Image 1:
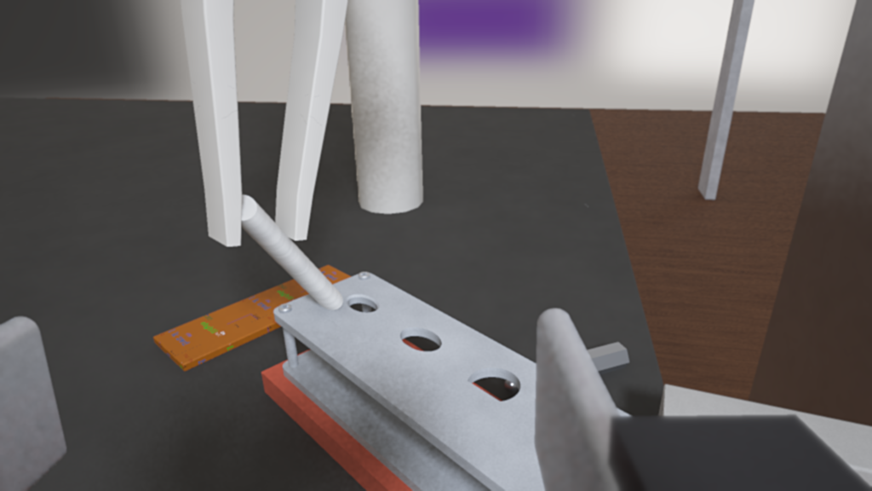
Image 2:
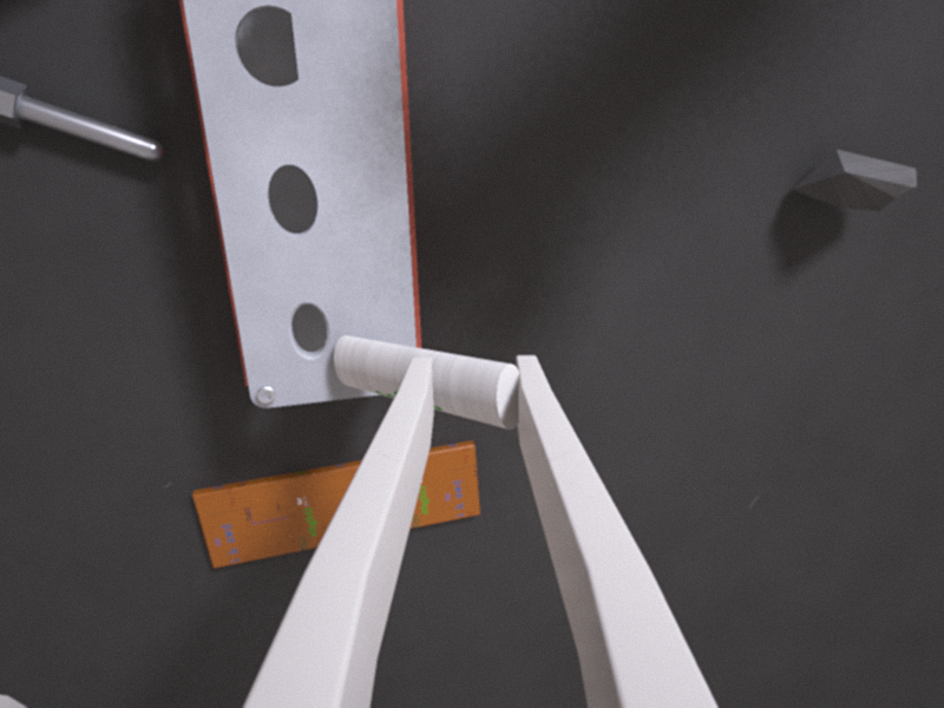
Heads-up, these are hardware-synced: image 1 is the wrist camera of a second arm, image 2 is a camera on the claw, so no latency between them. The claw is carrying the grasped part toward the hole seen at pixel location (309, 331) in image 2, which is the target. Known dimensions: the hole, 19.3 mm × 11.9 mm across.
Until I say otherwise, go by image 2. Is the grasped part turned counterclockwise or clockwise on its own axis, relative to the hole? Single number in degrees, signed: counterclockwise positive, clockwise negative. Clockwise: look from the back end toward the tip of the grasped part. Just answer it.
0

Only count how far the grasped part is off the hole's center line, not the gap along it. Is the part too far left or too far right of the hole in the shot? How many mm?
Right, 12.5 mm

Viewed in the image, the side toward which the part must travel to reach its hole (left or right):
Left

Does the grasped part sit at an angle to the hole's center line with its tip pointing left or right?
left

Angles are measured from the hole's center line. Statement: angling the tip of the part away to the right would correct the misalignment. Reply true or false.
true

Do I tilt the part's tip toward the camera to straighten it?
Yes.

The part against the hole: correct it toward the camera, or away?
toward the camera

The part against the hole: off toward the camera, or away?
away
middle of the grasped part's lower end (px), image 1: (329, 298)
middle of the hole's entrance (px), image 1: (362, 303)
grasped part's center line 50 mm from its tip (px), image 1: (276, 243)
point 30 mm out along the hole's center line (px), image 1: (357, 249)
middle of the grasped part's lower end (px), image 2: (347, 361)
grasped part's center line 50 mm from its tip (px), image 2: (444, 382)
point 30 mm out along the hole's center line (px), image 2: (308, 364)
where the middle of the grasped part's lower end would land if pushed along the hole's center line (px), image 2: (347, 357)
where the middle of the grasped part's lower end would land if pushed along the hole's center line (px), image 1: (330, 303)

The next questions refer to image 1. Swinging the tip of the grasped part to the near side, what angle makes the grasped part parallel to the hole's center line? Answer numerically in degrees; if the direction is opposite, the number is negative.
+26

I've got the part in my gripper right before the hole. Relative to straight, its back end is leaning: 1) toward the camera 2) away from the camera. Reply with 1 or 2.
1
